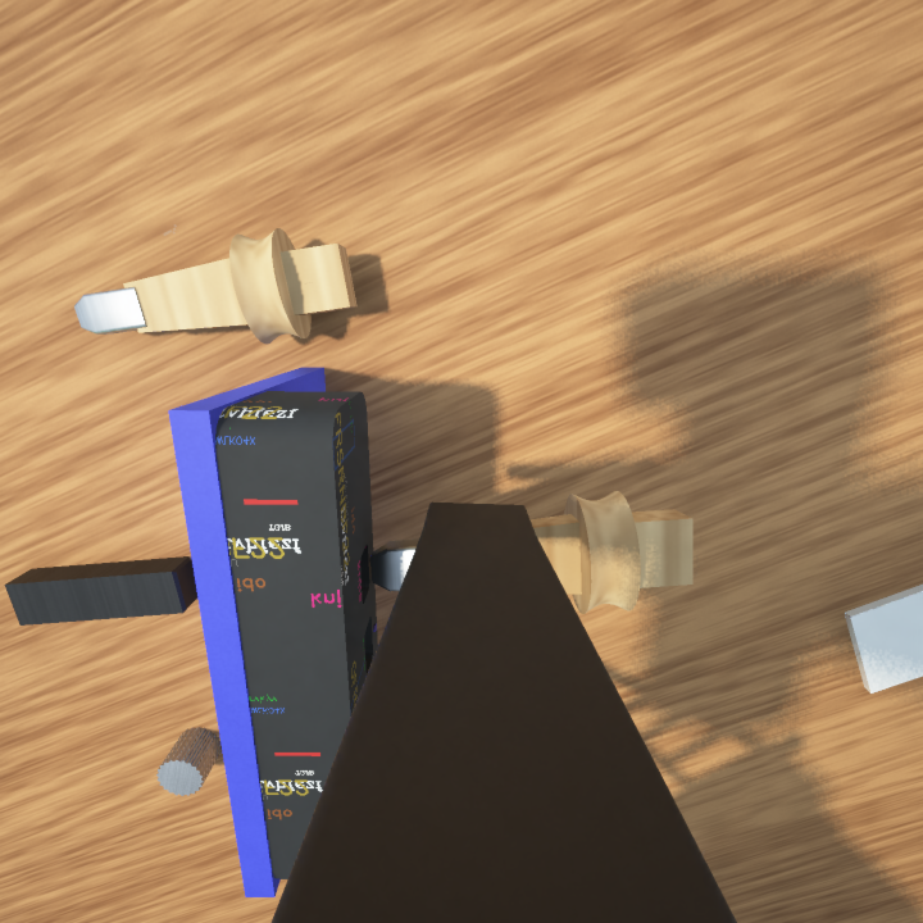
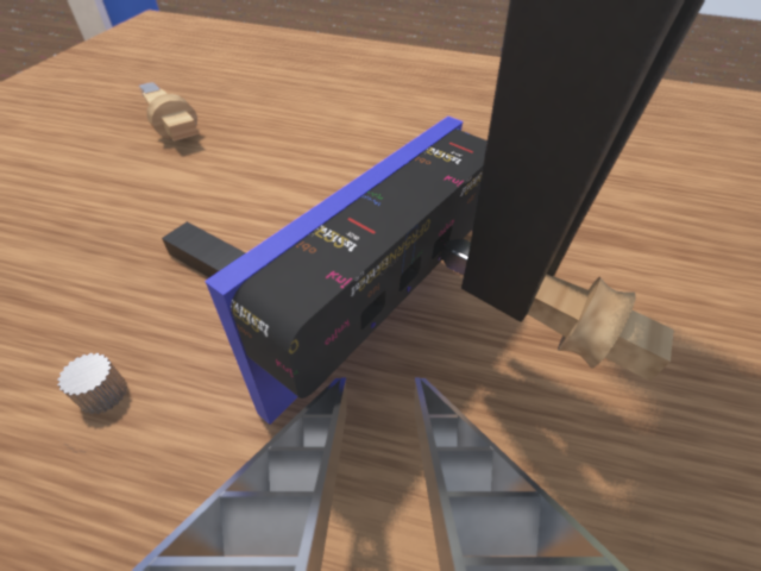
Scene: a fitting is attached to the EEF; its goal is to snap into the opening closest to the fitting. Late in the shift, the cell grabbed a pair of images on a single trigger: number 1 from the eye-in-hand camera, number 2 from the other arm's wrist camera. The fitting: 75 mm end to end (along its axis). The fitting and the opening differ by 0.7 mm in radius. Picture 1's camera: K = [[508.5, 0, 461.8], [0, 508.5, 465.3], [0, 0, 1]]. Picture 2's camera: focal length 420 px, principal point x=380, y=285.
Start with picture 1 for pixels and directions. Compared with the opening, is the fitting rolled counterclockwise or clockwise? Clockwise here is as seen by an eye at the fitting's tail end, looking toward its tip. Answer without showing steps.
clockwise
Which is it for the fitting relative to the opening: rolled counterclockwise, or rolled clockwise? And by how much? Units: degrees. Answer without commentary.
clockwise, 8.5°
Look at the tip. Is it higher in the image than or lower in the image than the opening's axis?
higher
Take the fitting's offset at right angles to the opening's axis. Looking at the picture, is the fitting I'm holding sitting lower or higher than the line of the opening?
higher
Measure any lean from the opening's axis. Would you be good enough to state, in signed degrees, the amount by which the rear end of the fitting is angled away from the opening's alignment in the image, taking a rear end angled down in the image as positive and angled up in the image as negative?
-4.4°
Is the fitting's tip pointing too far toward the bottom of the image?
Yes
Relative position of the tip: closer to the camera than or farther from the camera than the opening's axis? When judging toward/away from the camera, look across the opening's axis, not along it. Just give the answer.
farther
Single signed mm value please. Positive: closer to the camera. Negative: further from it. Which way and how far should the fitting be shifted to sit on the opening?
2
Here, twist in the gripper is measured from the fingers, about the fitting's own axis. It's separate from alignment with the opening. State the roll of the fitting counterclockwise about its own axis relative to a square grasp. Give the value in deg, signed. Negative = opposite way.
-8.6
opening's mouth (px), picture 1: x=365, y=573
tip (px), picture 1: x=372, y=567
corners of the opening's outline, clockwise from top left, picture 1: x=367, y=541, x=369, y=586, x=362, y=607, x=360, y=559
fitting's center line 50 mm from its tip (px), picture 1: x=580, y=552
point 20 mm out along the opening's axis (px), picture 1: x=450, y=574
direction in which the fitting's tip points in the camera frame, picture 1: [-1.00, 0.07, -0.01]
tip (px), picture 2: x=445, y=247
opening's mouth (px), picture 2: x=442, y=242
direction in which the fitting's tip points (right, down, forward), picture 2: [-0.83, -0.46, 0.31]
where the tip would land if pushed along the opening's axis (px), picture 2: x=441, y=246
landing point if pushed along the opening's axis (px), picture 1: x=366, y=567
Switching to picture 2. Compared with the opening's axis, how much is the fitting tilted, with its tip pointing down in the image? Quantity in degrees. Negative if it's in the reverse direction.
+1.2
